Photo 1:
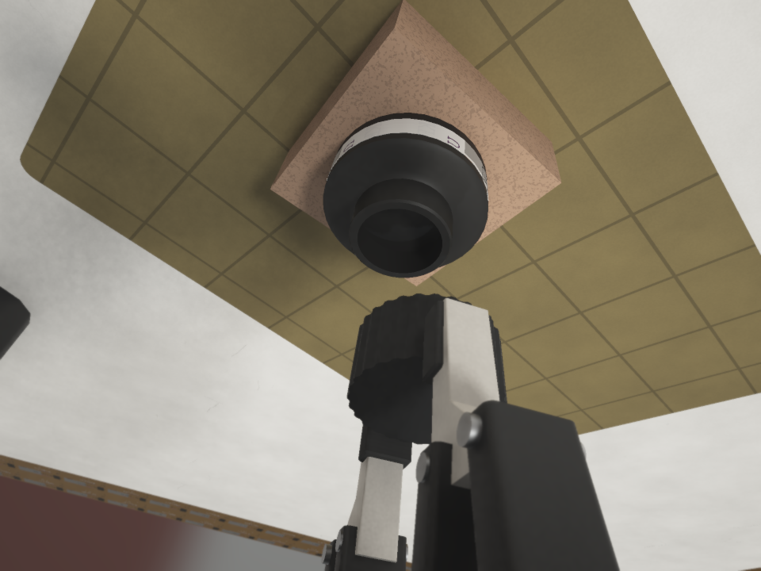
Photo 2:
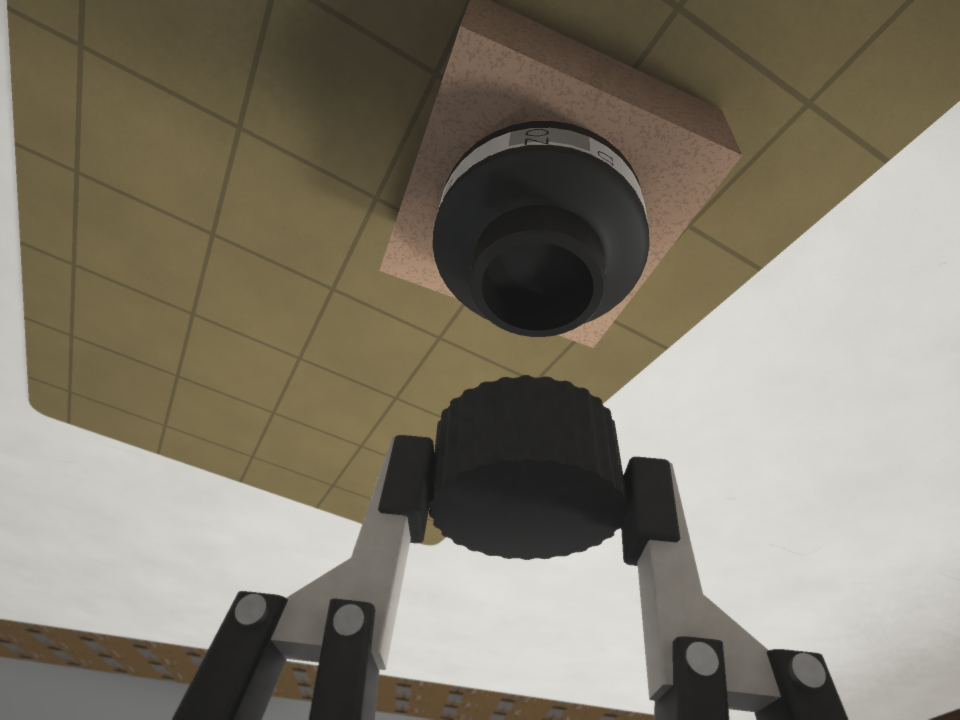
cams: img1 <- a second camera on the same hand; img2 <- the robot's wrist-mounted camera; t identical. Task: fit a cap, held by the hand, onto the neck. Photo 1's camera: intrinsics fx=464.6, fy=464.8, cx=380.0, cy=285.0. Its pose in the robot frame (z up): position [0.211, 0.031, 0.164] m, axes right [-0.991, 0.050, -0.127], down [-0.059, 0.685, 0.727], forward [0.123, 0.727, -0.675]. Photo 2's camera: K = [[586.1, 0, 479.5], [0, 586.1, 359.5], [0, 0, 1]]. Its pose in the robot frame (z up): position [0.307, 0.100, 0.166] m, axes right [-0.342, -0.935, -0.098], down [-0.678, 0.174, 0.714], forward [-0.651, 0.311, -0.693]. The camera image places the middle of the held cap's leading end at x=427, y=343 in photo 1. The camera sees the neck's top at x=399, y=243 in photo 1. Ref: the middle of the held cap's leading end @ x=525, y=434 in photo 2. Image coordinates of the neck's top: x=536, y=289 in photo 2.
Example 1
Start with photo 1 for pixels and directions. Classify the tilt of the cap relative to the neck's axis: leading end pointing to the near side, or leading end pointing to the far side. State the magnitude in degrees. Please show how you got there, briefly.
Leading end at x=427, y=343
10 mm back along its center line: x=426, y=375
If it were straight, that would be at x=425, y=376
The difference has a component of 1.3 px to the near side
At about 2.19 px/mm, that's 1.3 / 2.19 = 0.6 mm
Its rear end leans asin(0.6 / 10) = 3° that way, so its leading end points to the far side
=> far side, 3°

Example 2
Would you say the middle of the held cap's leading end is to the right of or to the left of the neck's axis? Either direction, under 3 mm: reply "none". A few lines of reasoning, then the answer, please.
Leading end at x=427, y=343, neck at x=399, y=243
Gap along the axis ≈ 34.0 mm
Pushed straight on, it lands at x=434, y=255
Its miss has a component of 35.9 px right
Scale that way ≈ 3.22 px/mm
Offset = 35.9 / 3.22 = 11.1 mm
=> right

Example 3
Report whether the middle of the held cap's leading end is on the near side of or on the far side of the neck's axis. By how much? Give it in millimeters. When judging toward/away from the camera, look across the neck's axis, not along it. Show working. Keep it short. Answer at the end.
Photo 1: leading end at x=427, y=343, neck at x=399, y=243
Photo 2: leading end at x=525, y=434, neck at x=536, y=289
Let g be the gap along the axis, d the offset away from photo 1's camera, and s the offset to the right in photo 1
s ≈ 11.2 mm
In photo 1 it looks 25.1 mm out along the axis: 0.67 g + 0.74 d - 0.04 s = 25.1
In photo 2 it looks -1.0 mm across the axis (right is positive): -0.97 d + 0.24 s = -1.0
Solving: g = 33.9 mm, d = 3.8 mm
=> far side, 3.8 mm
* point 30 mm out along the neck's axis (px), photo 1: x=388, y=318
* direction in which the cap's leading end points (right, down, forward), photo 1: [0.10, -0.69, 0.72]
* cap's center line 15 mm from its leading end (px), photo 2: x=526, y=497
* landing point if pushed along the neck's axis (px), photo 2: x=531, y=326
